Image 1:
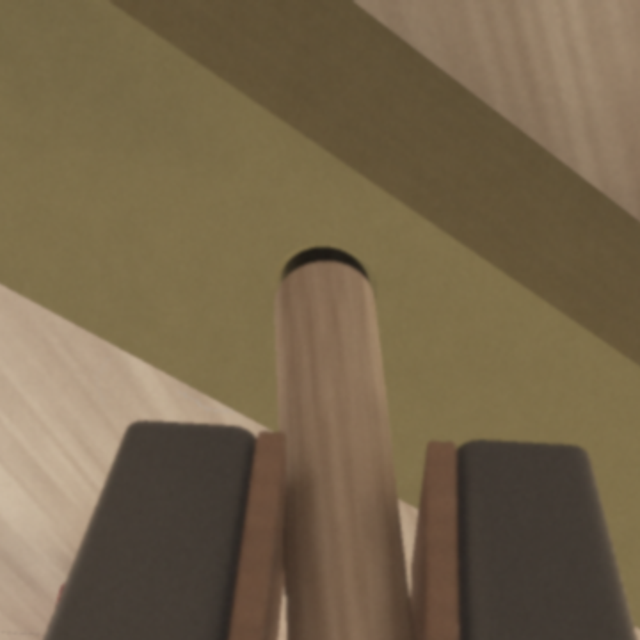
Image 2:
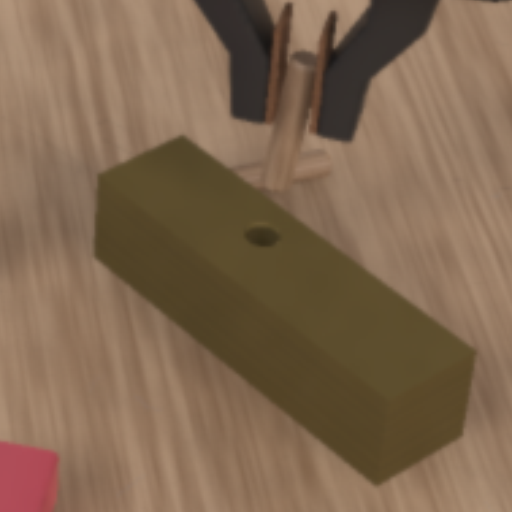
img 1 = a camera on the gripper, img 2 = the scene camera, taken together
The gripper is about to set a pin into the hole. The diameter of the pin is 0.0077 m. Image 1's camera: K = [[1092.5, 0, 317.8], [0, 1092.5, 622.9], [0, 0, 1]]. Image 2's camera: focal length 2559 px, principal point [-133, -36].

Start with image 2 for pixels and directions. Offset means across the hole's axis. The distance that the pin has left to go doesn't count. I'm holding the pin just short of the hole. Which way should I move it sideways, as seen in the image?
Left.
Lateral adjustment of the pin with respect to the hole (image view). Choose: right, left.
Left
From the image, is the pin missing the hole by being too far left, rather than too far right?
No
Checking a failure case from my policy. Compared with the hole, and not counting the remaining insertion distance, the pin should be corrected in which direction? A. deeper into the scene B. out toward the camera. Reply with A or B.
B
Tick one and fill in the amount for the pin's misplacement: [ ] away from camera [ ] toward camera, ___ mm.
Away from camera, 6.9 mm
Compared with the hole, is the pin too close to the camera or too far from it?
Too far
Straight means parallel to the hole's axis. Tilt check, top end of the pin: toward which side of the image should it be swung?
Left
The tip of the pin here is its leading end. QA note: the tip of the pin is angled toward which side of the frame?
Left
